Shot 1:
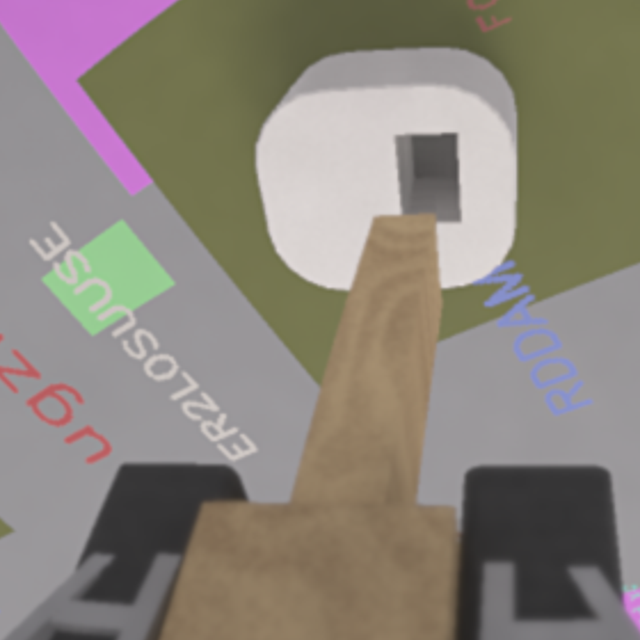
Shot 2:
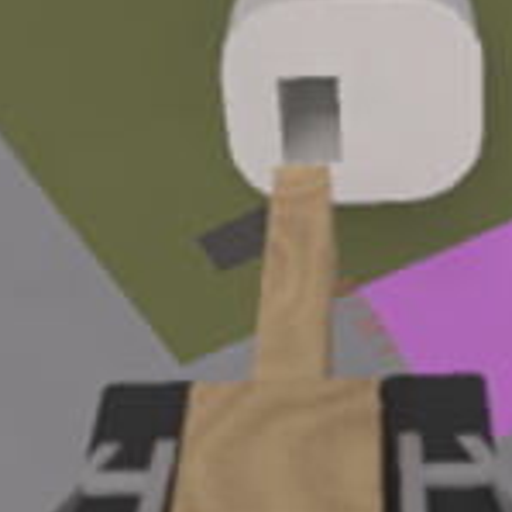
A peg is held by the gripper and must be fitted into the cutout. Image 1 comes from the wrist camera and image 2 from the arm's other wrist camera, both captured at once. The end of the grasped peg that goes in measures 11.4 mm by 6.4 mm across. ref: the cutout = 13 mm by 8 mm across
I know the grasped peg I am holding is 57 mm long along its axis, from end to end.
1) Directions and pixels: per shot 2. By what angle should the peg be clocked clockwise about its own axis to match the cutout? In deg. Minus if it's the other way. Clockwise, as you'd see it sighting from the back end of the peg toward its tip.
0
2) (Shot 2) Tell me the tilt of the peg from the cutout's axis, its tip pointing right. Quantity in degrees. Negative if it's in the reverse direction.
0
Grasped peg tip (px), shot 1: (409, 261)
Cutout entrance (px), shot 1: (428, 179)
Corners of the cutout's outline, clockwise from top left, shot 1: (394, 134), (457, 132), (461, 222), (402, 223)
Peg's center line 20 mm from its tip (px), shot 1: (383, 384)
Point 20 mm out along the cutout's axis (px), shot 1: (410, 259)
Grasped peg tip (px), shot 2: (305, 207)
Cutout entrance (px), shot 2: (310, 120)
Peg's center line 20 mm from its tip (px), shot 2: (299, 310)
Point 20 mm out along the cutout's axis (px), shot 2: (305, 199)
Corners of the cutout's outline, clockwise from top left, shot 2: (276, 77), (337, 75), (342, 162), (283, 164)
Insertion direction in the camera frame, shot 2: [0.02, -0.64, 0.77]
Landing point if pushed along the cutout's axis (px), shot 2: (310, 123)
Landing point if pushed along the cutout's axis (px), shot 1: (428, 176)
